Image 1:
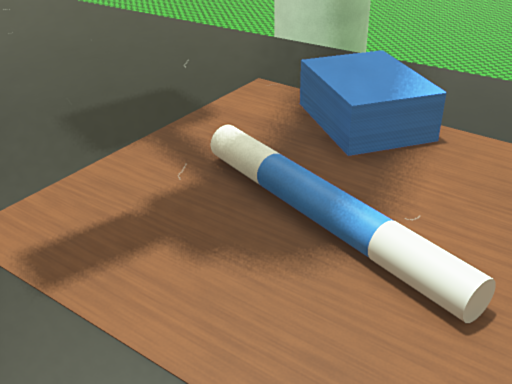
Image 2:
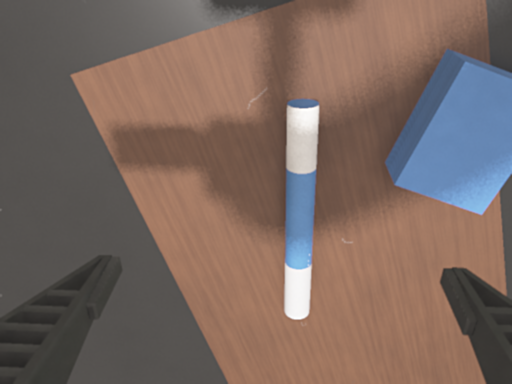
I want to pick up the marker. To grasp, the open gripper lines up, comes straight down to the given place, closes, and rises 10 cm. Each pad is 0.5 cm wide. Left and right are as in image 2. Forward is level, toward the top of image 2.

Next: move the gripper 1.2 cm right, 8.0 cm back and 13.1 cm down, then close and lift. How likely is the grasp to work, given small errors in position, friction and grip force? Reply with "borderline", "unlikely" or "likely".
likely

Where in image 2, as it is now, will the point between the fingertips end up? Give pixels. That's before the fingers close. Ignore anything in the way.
(298, 234)
